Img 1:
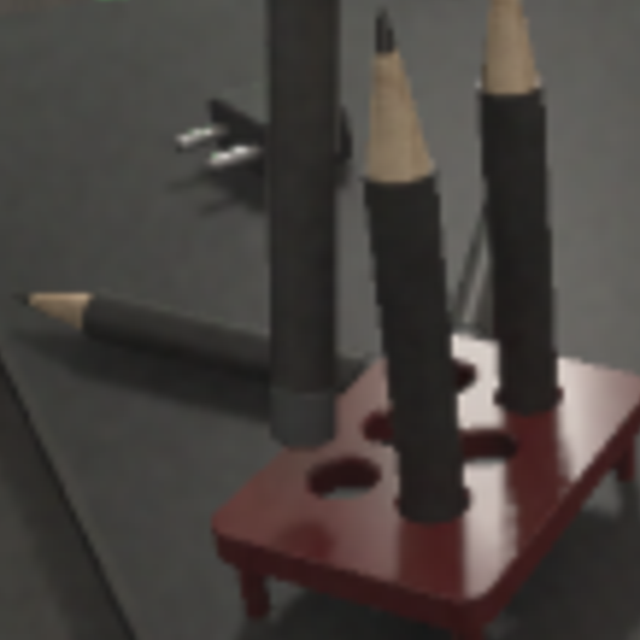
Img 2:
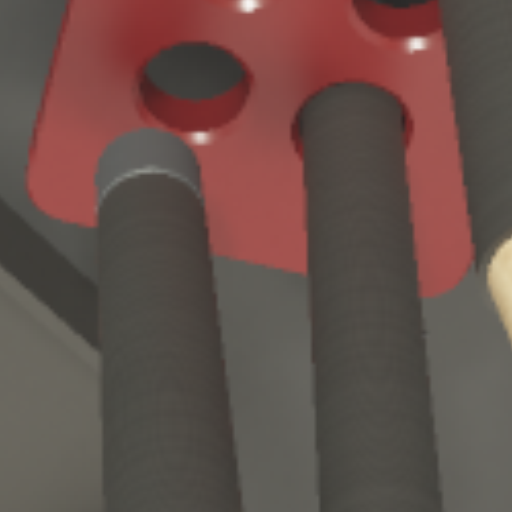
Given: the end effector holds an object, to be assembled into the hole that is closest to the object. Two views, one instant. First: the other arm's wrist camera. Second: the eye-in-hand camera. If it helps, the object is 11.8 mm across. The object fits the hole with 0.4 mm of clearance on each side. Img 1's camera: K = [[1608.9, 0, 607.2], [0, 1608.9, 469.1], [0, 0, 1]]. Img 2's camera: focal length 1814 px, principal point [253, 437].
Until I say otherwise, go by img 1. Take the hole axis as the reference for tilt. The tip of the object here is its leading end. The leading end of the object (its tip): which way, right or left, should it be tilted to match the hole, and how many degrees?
Right, 7.8°

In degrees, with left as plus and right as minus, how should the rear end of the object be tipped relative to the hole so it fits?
+7.8°

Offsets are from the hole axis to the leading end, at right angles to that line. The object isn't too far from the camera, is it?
No, it isn't.

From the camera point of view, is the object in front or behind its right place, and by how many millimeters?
In front, 1.0 mm

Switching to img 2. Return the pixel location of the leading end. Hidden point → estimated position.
[147, 172]

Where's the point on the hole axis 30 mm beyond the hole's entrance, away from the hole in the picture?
[191, 271]

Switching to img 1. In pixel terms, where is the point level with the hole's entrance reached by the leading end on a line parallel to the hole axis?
[311, 485]

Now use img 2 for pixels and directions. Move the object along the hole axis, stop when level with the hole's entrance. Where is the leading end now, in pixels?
[150, 115]

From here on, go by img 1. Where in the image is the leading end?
[304, 438]

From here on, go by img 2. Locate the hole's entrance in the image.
[194, 93]

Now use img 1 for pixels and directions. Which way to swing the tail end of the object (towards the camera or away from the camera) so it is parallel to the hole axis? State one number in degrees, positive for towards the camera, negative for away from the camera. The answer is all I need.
9.2

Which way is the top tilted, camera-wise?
Away from the camera.

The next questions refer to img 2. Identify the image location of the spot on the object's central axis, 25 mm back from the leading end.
[156, 289]

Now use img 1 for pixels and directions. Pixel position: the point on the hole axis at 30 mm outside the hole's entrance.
[323, 336]

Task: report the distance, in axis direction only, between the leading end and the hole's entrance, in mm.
10.3

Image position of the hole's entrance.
[343, 477]

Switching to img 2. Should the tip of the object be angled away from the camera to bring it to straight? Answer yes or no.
no

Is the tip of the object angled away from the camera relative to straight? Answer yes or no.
yes
